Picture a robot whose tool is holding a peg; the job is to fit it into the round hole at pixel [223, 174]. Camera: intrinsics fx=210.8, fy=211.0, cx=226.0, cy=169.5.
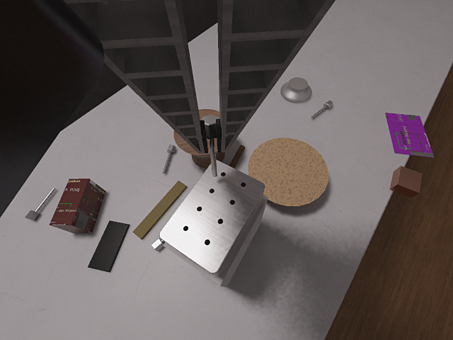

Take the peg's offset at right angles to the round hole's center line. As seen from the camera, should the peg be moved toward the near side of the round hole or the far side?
far
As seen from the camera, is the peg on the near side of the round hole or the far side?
near
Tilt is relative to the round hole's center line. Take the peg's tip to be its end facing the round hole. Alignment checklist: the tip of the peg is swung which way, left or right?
left
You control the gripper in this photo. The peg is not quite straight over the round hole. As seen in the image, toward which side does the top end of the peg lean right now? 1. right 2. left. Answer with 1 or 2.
1
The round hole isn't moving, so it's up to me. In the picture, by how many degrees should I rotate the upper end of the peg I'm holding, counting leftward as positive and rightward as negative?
4°
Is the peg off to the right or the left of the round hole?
It's off to the left.
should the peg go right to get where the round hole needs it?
yes
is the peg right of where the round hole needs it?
no
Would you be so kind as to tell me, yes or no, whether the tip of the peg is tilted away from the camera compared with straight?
No
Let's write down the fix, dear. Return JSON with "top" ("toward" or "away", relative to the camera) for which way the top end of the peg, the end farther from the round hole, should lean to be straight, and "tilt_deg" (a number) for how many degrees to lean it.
{"top": "toward", "tilt_deg": 17}
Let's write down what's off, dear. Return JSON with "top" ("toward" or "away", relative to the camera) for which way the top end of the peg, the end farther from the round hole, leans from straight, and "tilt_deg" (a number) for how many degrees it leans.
{"top": "away", "tilt_deg": 17}
